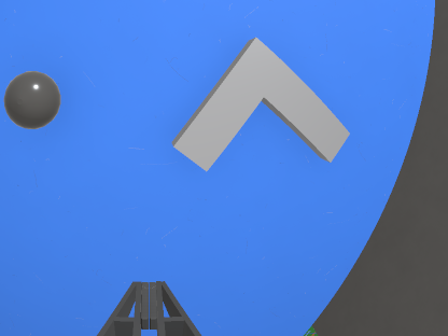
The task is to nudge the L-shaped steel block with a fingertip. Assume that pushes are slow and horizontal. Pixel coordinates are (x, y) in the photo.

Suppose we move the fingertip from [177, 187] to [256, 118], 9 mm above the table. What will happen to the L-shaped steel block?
It slides along with almost no turn.
